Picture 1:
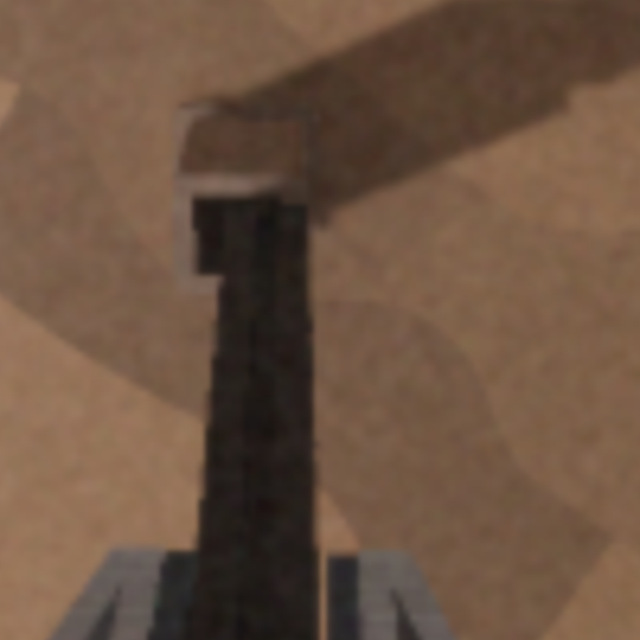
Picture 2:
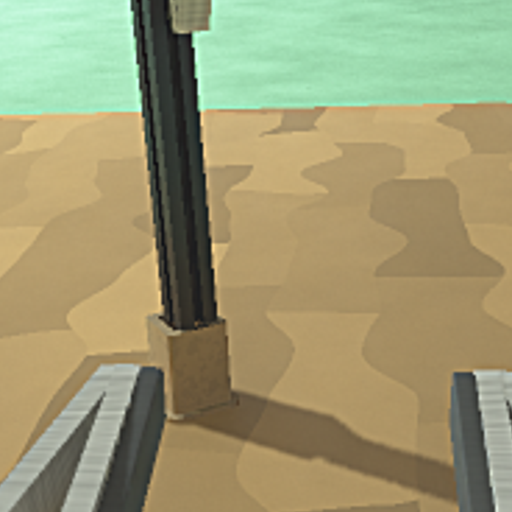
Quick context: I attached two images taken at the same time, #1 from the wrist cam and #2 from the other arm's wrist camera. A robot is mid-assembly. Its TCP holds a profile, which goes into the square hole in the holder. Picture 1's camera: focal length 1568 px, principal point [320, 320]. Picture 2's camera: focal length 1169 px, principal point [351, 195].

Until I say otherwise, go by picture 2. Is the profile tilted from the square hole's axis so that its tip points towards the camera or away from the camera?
away

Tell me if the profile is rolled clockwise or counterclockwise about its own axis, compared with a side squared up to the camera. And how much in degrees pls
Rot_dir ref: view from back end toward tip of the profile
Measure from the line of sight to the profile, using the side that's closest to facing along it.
Hard to tell from this view: probably between 8° counterclockwise and 40° counterclockwise. A closer look or another angle would help.

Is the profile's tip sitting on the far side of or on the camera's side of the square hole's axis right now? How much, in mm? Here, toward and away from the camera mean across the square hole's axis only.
3.8 mm to the camera's side
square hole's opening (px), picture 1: [237, 235]
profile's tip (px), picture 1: [269, 243]
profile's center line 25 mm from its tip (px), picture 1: [266, 339]
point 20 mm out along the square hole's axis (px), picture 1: [227, 304]
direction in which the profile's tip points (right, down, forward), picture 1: [-0.02, -0.46, 0.89]
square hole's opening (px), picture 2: [185, 319]
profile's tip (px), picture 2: [190, 318]
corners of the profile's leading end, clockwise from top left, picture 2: [163, 317], [199, 307], [218, 320], [181, 331]
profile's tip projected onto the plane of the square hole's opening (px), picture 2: [191, 324]
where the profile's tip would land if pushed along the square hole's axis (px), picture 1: [269, 238]

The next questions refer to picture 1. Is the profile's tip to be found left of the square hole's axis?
no

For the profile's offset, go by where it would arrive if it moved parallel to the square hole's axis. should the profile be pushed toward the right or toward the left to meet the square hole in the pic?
toward the left
